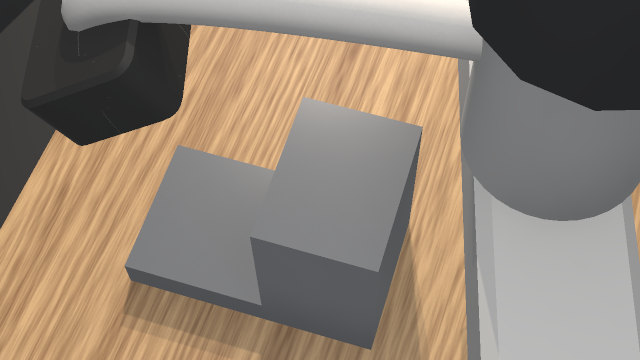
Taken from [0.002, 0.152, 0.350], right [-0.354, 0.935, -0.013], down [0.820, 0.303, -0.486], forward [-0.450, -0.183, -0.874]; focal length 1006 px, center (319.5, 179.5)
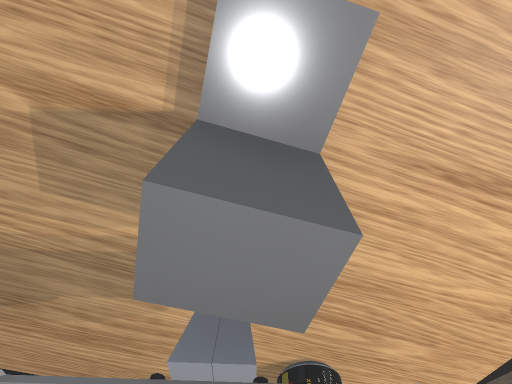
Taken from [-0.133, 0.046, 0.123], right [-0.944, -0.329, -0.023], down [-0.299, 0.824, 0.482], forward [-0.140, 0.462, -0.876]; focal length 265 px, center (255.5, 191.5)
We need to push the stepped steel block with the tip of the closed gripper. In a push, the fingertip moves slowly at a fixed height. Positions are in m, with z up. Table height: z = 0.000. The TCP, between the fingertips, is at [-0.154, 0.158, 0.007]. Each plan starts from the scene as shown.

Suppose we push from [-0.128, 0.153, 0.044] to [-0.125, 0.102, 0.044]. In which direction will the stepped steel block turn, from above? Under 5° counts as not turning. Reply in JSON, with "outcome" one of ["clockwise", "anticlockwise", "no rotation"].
{"outcome": "clockwise"}

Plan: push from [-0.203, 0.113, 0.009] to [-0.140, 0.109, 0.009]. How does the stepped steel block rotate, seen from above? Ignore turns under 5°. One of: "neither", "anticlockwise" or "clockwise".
clockwise
